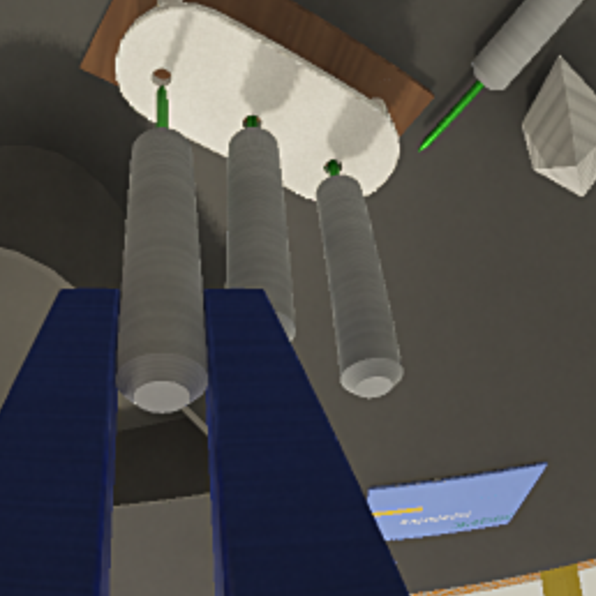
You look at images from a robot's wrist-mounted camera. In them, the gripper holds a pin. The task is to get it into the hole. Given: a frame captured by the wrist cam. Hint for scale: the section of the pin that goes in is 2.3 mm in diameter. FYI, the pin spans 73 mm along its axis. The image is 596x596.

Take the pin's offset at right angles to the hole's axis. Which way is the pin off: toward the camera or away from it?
Away from the camera, 2 mm.

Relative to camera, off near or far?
Far

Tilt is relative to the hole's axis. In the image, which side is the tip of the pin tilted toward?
Left

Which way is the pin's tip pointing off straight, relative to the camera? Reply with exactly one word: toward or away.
away

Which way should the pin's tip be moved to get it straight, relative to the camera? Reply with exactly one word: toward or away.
toward
